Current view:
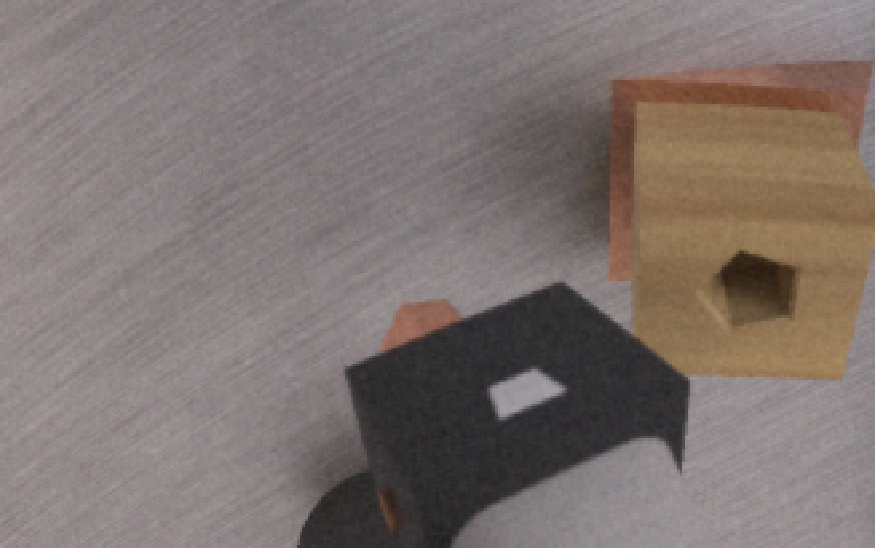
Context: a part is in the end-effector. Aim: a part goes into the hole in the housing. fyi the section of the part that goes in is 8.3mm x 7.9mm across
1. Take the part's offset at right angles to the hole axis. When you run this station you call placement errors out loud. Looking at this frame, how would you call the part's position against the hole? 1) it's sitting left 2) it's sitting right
1
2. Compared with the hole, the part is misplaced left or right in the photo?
Left
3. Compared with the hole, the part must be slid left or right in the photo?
Right
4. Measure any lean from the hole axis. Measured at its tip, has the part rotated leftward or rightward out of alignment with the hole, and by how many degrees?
Leftward, 33°
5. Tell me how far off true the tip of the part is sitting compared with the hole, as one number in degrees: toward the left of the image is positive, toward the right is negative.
33°
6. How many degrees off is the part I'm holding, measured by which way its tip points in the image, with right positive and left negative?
-33°
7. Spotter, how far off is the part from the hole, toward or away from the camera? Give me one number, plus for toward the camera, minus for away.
-4.3 mm
